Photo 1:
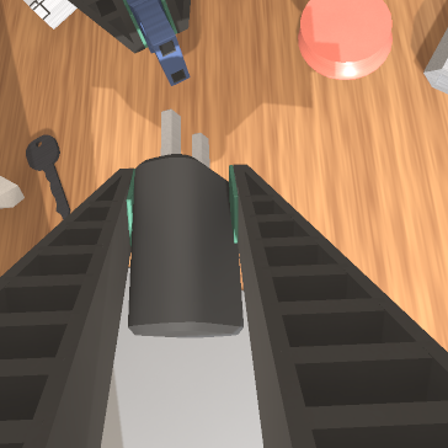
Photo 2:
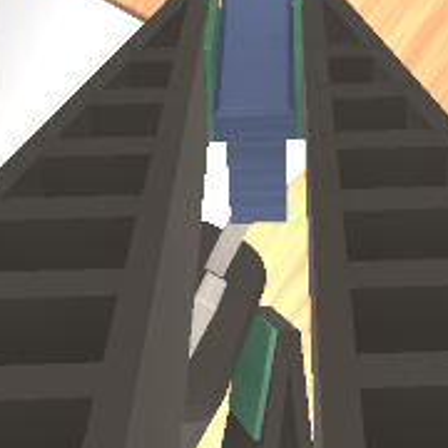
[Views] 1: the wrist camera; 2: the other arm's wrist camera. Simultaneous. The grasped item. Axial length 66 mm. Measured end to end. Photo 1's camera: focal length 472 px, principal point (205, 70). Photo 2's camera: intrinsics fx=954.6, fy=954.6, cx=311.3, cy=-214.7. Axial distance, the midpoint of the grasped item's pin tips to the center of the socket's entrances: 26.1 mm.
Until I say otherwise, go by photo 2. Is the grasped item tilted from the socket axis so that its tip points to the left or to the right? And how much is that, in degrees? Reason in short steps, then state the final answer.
Tip at (232, 242)
20 mm back along its center line: (196, 310)
If it were straight, that would be at (236, 309)
The difference has a component of 39.9 px to the left
At about 5.18 px/mm, that's 39.9 / 5.18 = 7.7 mm
Its rear end leans asin(7.7 / 20) = 23° that way, so its tip points to the right
Answer: right, 23 deg
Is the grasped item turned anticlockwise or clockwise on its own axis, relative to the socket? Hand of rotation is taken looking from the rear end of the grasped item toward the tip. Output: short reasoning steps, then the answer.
Across its tip, its midline runs from (222, 236) to (242, 247)
Matched to the socket, that would run from (222, 239) to (242, 244)
So it's rolled about 18° anticlockwise
Answer: anticlockwise
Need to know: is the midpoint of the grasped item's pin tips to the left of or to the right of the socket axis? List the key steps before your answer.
Tip at (232, 242), socket at (260, 140)
Gap along the axis ≈ 26.1 mm
Pushed straight in, it lands at (226, 143)
Its miss has a component of 34.4 px to the left
Scale that way ≈ 5.8 px/mm
Offset = 34.4 / 5.8 = 5.9 mm
Answer: left
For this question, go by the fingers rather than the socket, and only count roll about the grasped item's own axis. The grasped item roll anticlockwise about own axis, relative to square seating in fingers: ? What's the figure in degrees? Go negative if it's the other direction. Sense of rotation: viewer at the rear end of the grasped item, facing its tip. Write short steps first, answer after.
Across its tip, its midline runs from (222, 236) to (242, 247)
Square in the fingers, that would run from (222, 240) to (242, 243)
So it's rolled about 26° anticlockwise
Answer: 26
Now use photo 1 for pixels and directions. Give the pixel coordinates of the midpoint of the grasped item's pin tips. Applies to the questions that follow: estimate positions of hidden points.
(186, 124)
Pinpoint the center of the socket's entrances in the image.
(173, 63)
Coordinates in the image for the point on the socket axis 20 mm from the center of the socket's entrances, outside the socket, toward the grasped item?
(194, 104)
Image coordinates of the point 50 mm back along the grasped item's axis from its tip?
(188, 274)
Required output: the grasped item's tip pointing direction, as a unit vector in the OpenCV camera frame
[-0.04, -0.85, 0.53]
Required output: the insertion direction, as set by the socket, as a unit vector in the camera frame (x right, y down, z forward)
[-0.42, -0.77, 0.48]
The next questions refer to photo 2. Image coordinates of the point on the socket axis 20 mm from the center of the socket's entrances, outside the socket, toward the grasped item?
(263, 217)
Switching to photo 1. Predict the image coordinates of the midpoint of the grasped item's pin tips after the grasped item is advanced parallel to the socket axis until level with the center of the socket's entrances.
(159, 69)
